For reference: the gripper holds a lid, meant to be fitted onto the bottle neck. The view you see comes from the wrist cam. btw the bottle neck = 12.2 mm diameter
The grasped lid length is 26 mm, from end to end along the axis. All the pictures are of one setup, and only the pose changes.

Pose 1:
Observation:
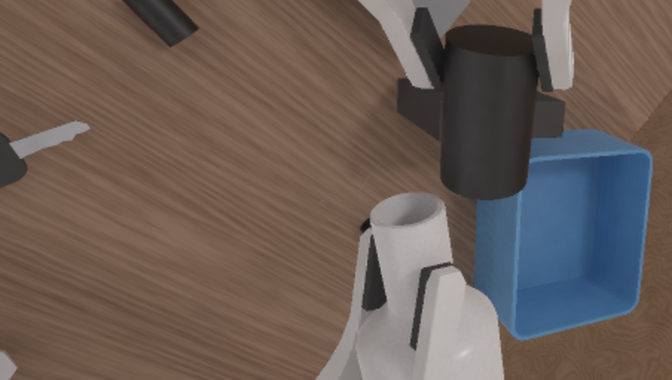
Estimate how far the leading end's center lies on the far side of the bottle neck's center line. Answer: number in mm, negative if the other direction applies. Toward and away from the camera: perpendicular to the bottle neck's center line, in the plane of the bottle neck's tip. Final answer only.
+4.7
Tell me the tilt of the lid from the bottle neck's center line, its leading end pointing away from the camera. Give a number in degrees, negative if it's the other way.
+3
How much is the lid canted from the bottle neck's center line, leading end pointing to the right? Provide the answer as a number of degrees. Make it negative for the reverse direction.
-9

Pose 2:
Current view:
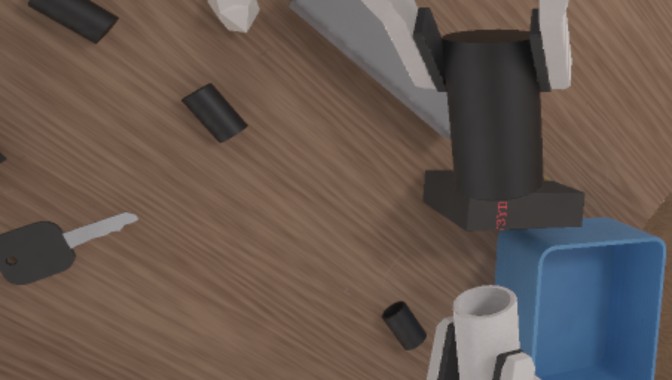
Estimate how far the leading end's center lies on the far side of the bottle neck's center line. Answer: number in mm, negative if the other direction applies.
-3.2
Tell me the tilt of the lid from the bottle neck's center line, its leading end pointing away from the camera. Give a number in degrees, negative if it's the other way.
0
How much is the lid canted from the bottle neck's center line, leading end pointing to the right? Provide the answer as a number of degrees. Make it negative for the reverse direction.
0

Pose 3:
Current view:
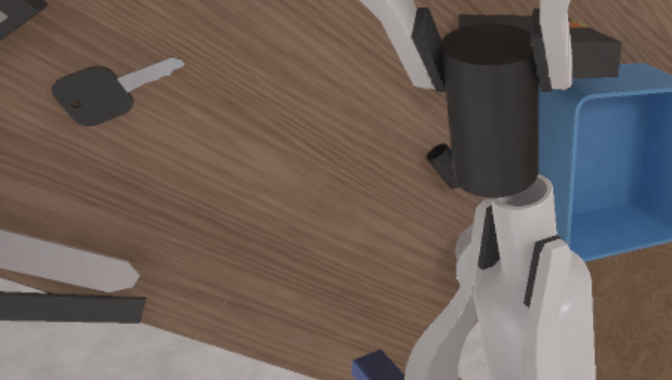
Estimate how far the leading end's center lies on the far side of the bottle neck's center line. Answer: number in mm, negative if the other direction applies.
-2.2
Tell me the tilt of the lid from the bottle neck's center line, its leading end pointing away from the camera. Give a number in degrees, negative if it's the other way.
+2
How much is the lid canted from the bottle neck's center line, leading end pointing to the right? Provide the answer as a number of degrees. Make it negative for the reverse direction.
-4

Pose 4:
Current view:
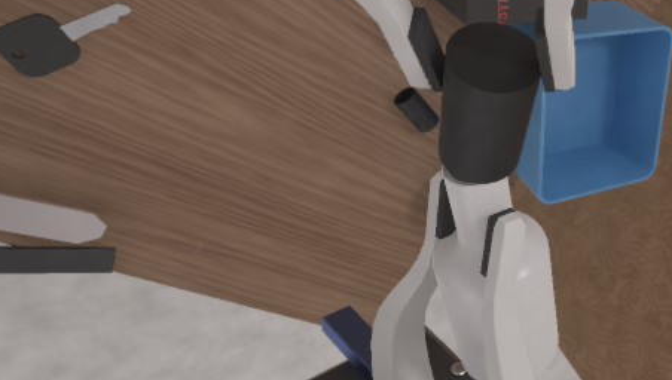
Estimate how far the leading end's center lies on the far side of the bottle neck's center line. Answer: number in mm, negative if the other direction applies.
-0.6
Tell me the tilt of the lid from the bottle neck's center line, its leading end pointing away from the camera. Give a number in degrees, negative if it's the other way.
+16
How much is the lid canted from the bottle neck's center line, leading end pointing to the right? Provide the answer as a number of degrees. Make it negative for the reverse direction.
-11

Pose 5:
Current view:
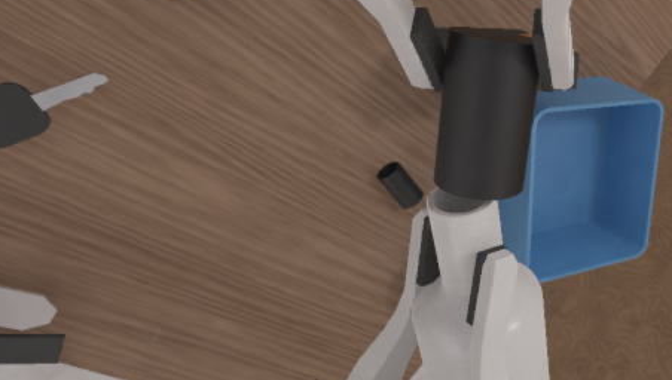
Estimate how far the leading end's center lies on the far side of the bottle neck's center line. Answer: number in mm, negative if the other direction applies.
-1.1
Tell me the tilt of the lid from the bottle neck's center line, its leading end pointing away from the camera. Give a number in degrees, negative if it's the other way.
-14
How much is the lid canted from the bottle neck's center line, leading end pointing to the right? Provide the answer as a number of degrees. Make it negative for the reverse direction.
-14

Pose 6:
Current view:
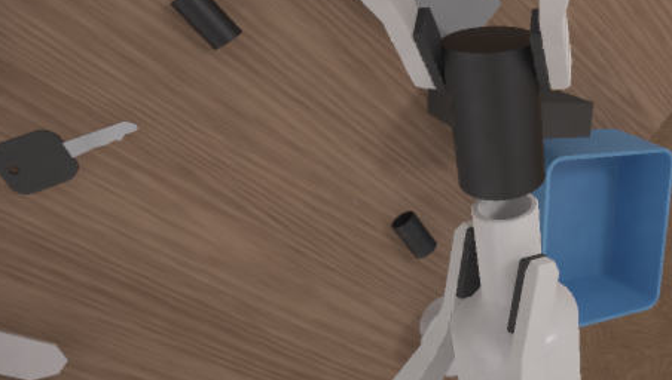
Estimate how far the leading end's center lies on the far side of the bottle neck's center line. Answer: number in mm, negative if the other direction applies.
0.0
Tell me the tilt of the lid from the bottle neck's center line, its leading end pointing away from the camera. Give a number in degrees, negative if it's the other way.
0
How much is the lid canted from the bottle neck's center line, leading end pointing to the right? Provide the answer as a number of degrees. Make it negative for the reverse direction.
0

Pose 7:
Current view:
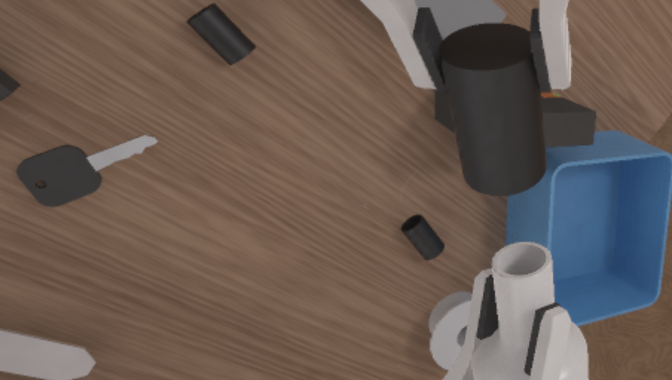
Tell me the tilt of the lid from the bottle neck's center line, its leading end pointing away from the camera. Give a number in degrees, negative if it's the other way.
+10
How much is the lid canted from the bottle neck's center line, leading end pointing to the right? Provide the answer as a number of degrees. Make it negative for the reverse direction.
+2

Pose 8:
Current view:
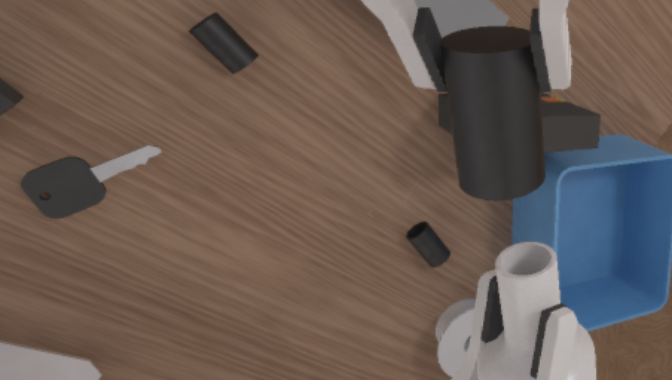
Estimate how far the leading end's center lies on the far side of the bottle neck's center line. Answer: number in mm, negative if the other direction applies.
-1.4
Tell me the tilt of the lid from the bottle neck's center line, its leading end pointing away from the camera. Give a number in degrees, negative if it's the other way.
-1
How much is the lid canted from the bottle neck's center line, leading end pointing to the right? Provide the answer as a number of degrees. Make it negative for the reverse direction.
-1
